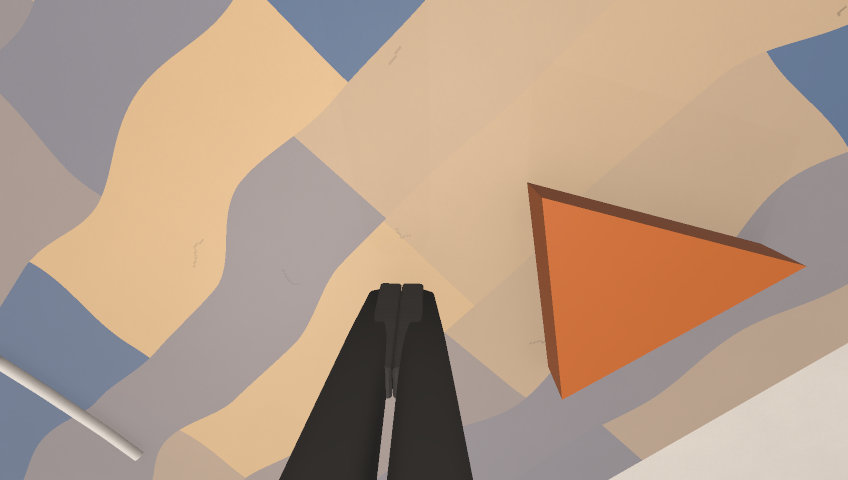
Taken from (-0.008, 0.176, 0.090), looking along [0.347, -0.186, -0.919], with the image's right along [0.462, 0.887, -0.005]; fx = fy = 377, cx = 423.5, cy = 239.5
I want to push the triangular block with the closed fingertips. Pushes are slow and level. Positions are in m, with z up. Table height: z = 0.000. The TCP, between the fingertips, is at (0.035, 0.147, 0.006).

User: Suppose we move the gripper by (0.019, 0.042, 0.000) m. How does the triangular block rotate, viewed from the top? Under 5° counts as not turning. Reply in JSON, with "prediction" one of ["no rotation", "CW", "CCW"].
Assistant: {"prediction": "no rotation"}

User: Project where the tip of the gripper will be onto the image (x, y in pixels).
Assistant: (582, 285)

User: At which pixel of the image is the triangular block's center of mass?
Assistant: (621, 283)

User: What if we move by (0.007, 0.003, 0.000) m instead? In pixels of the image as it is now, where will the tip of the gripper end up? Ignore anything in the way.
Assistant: (425, 309)
